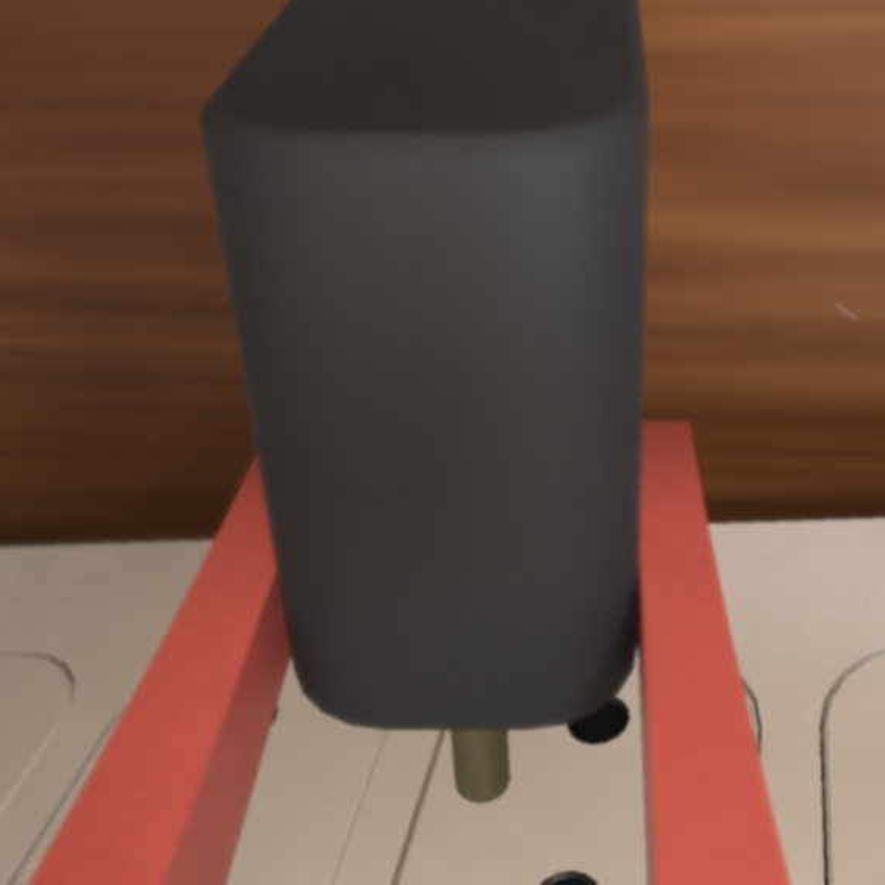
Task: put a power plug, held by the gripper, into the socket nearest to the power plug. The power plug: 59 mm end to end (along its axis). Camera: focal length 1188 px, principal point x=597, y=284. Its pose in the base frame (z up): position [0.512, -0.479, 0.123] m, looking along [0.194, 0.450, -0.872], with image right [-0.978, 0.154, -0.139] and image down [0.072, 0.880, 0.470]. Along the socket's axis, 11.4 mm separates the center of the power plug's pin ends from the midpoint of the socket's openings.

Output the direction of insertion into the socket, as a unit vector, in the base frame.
[0.00, 1.00, 0.00]
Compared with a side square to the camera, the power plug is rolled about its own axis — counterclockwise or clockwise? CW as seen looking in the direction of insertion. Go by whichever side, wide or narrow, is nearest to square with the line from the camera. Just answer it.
clockwise
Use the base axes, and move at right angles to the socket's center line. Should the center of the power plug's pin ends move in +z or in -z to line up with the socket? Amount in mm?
+z, 2.3 mm
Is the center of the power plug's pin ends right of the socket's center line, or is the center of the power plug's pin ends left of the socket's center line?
left
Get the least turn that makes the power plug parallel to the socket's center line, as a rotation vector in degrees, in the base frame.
[1, 0, 9]
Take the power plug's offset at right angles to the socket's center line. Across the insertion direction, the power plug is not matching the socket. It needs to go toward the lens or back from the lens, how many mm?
Toward the lens, 4.6 mm.
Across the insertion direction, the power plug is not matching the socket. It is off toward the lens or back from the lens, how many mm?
Back from the lens, 4.6 mm.
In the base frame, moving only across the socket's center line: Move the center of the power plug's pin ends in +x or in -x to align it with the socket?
-x
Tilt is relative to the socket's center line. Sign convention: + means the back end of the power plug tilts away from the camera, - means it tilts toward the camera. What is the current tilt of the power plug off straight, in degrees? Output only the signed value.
-4
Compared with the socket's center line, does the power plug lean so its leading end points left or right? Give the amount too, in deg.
left, 8°
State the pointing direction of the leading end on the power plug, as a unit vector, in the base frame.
[0.16, 0.99, -0.01]
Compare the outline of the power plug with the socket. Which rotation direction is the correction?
Clockwise
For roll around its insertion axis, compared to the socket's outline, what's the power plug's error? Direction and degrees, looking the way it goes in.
Counterclockwise 8°
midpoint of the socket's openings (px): x=583, y=804
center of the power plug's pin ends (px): x=492, y=689
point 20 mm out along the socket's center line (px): x=543, y=633
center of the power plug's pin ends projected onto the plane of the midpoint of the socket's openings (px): x=516, y=781
